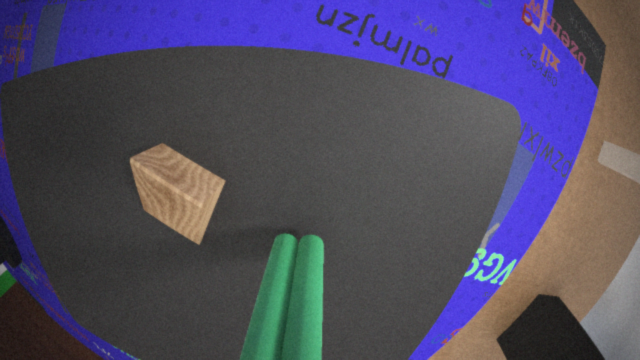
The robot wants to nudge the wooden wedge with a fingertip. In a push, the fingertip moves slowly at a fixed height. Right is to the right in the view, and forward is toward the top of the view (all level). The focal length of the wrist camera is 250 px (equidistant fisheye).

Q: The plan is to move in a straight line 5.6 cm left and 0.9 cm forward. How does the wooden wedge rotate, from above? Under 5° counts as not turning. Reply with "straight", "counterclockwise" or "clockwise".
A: clockwise
